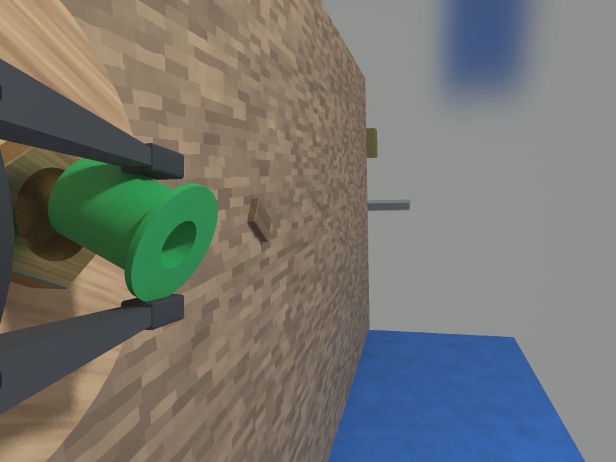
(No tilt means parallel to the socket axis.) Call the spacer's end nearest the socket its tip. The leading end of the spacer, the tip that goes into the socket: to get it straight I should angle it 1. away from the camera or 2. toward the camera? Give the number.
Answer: 2
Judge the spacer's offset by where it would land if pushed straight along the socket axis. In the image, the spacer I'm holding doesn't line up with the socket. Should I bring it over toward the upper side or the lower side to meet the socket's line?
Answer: lower
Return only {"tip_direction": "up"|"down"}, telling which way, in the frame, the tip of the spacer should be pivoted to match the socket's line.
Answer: {"tip_direction": "down"}
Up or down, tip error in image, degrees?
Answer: Up 25°
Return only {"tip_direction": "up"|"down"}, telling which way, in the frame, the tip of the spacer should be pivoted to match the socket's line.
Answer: {"tip_direction": "down"}
